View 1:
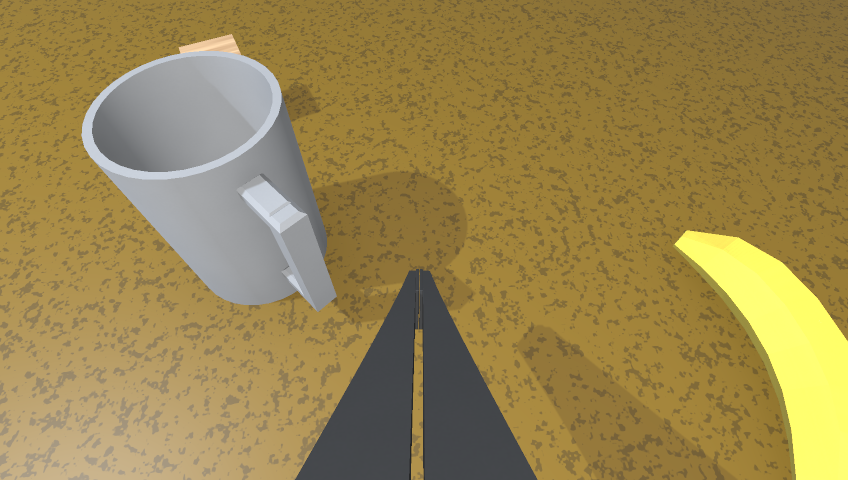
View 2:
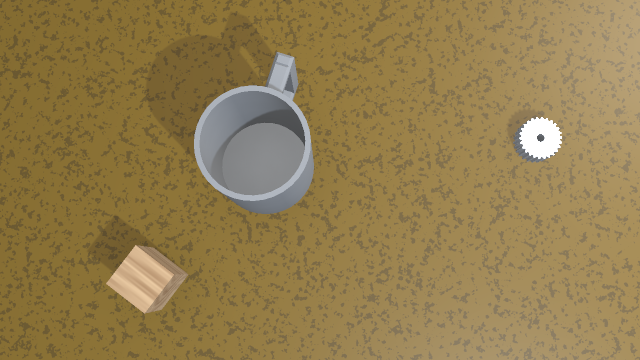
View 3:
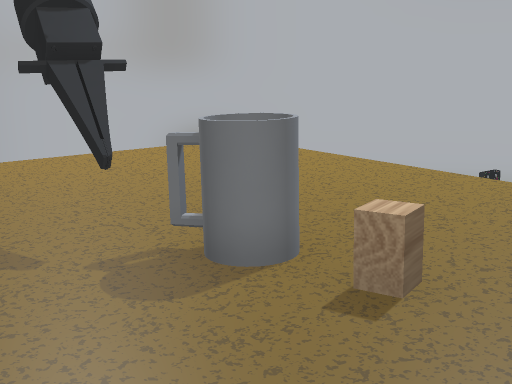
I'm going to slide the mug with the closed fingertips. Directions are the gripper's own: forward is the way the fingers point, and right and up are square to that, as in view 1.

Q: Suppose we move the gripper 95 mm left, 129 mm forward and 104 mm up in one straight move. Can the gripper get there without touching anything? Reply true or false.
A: false
